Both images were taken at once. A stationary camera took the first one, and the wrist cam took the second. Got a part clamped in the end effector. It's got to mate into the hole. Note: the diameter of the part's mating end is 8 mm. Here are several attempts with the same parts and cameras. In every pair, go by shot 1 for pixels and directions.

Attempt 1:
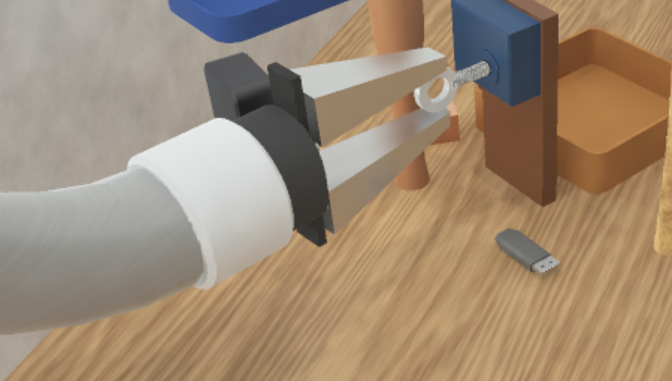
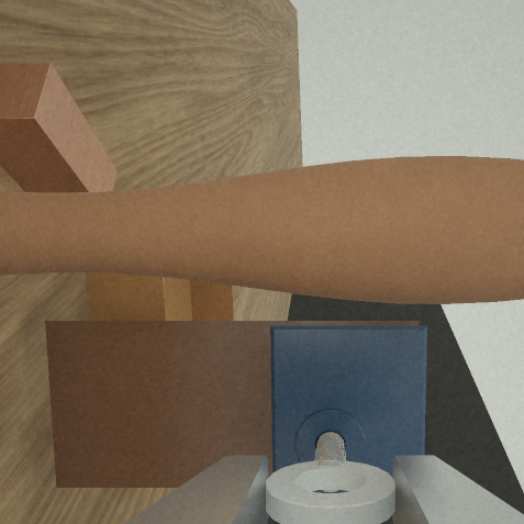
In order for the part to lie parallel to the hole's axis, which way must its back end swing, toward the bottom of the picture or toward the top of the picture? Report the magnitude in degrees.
0°
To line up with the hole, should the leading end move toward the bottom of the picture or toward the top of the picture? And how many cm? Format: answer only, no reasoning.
0.01 cm down
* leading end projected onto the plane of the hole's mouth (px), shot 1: (486, 67)
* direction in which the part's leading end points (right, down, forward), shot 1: [0.77, -0.44, 0.47]

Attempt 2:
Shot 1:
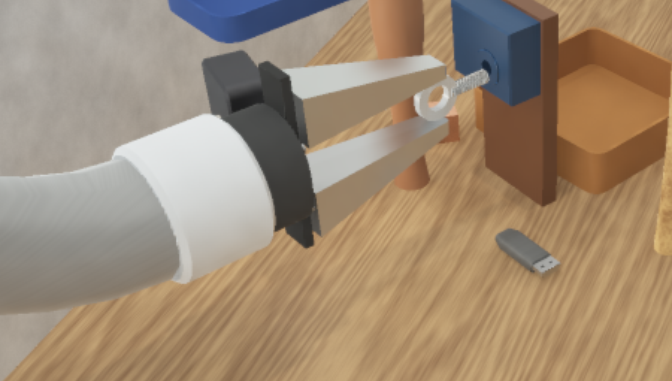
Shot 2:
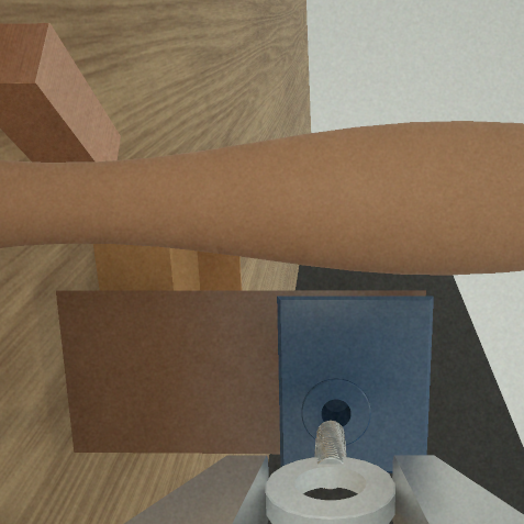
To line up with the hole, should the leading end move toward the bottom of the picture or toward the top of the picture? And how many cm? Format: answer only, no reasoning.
0.38 cm up
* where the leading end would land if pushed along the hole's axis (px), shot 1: (491, 73)
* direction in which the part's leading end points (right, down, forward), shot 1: [0.74, -0.45, 0.50]

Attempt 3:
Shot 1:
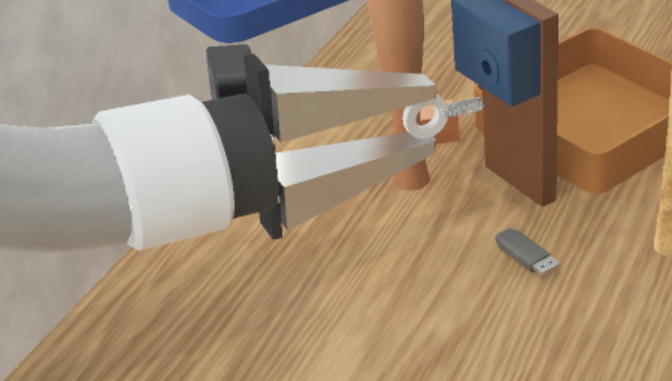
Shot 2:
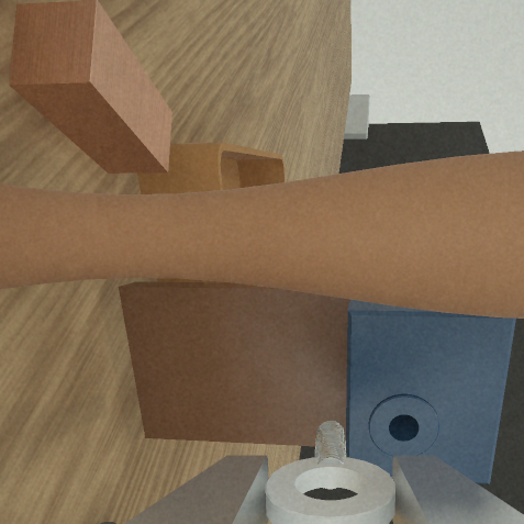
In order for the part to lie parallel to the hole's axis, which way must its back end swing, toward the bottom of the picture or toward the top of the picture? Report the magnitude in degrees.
9° down
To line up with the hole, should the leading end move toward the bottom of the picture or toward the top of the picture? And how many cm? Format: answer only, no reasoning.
1.69 cm up
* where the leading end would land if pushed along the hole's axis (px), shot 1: (487, 100)
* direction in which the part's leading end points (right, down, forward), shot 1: [0.85, -0.29, 0.44]
